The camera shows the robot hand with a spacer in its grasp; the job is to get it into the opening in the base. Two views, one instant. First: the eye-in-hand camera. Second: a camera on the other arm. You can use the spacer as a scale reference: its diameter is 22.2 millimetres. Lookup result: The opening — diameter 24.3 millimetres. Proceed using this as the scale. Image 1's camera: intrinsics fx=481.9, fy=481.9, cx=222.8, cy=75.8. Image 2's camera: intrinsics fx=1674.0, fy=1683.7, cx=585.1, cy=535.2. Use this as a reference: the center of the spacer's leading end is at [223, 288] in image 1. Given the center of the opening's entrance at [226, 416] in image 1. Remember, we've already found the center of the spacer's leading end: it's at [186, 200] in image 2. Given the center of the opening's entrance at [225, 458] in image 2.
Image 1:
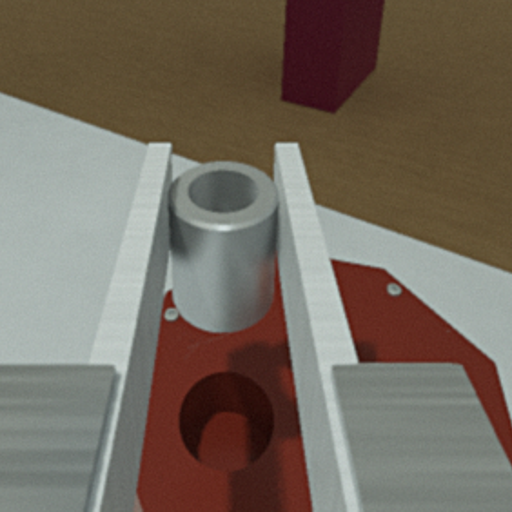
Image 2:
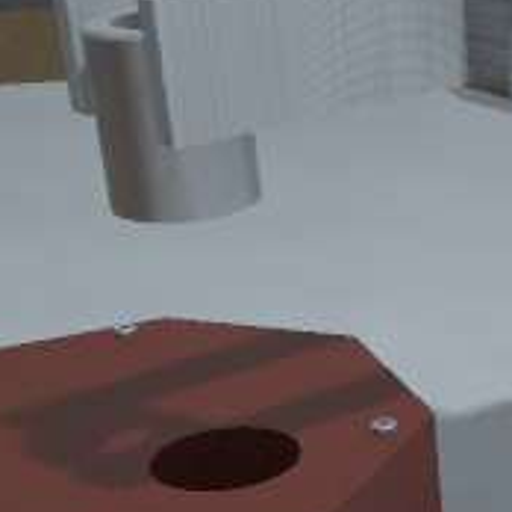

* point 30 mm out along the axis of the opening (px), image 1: [226, 331]
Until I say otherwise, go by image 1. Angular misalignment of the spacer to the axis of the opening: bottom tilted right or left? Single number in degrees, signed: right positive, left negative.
0
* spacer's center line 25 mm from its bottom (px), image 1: [223, 194]
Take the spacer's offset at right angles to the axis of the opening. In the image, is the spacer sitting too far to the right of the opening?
No
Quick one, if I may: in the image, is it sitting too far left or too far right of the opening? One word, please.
left
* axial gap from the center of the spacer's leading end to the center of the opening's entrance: 42.6 mm
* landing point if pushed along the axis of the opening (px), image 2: [225, 460]
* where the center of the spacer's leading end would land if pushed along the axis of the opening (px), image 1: [223, 414]
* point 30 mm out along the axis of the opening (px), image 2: [199, 279]
